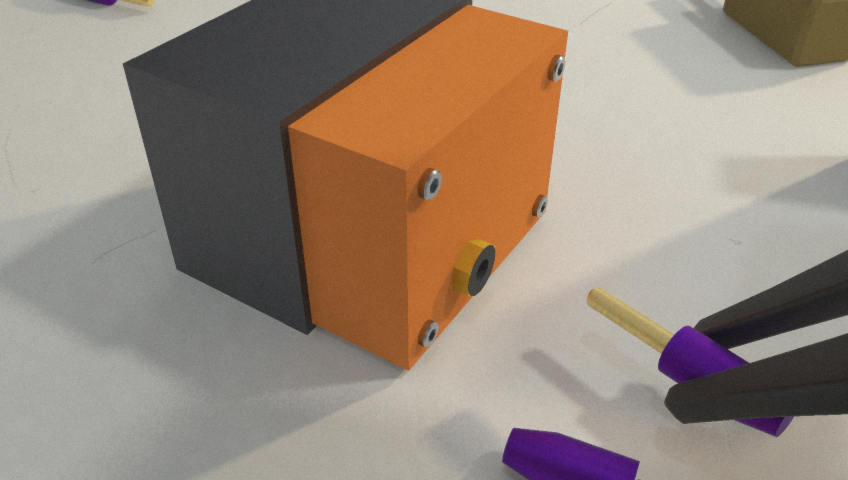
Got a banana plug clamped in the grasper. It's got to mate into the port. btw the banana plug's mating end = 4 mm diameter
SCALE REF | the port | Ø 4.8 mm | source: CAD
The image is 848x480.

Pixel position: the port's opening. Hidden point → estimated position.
(481, 270)
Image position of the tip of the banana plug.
(591, 294)
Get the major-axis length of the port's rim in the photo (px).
25 px
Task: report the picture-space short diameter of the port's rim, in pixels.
9 px
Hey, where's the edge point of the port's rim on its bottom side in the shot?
(477, 282)
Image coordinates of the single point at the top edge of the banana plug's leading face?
(595, 288)
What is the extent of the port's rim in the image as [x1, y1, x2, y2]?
[475, 258, 488, 282]
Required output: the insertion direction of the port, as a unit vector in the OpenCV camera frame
[-0.84, -0.35, 0.41]
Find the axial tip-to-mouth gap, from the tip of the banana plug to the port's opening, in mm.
20.4 mm
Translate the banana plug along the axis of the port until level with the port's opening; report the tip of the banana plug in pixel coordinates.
(492, 255)
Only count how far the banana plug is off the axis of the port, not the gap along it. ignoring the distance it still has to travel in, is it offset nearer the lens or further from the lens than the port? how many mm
further from the lens, 2.3 mm
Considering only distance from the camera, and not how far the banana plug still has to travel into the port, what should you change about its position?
Move it closer to the camera
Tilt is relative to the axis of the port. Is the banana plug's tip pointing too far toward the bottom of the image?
No
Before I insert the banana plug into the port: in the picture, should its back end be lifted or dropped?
Lifted
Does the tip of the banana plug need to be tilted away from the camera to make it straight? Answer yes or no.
no
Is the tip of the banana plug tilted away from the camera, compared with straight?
Yes
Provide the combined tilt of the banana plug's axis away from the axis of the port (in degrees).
17°
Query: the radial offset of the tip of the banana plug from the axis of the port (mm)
4.2 mm
